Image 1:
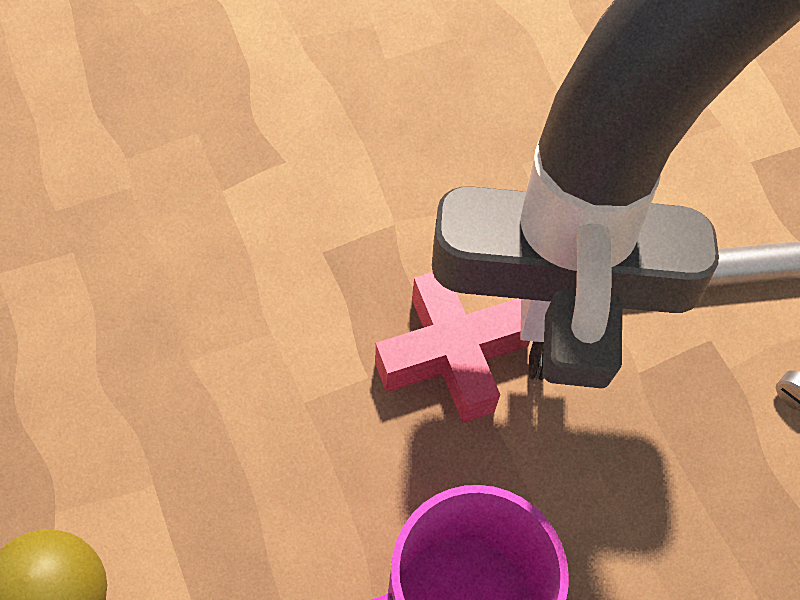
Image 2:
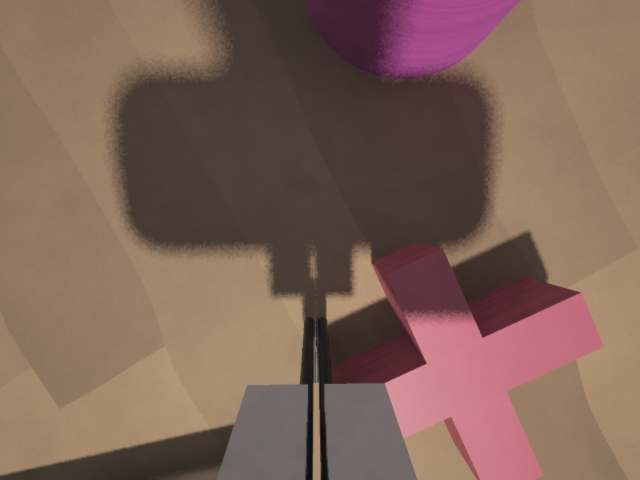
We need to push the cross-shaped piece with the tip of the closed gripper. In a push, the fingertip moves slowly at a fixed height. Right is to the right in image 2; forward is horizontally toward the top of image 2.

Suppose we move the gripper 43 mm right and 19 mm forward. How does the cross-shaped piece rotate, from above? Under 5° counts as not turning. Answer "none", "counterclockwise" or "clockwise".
clockwise

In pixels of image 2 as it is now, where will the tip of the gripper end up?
(433, 284)

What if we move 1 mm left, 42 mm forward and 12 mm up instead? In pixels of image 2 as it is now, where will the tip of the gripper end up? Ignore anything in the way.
(312, 224)

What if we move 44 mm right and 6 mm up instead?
(440, 341)

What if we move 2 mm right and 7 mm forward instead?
(321, 318)

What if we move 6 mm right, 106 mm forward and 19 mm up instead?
(335, 4)
